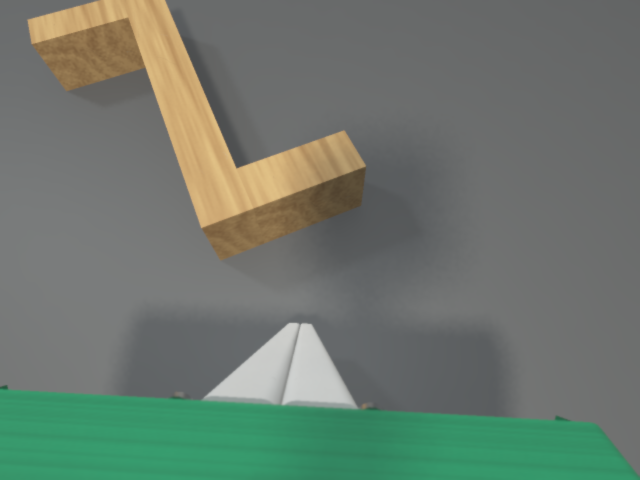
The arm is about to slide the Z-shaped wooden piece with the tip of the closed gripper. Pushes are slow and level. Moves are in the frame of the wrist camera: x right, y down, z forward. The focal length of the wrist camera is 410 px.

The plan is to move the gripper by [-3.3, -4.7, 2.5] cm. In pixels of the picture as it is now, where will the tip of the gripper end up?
[213, 199]

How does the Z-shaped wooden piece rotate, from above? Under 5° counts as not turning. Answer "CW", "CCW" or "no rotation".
no rotation
